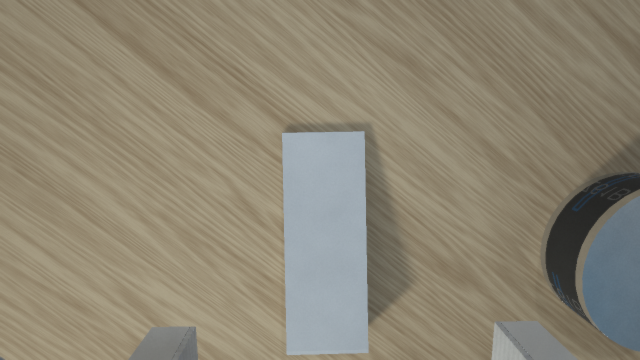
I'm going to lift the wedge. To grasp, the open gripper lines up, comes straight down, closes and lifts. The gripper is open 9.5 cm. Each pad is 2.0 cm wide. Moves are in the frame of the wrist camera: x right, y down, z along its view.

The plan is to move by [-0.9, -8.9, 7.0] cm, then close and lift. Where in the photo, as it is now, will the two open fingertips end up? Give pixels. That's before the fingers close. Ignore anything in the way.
[223, 113] and [413, 112]

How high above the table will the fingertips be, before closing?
0.8 cm

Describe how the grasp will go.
The fingers miss it, and close on air.

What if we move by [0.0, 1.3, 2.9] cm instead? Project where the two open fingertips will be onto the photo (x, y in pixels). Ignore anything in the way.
[220, 355] and [460, 351]
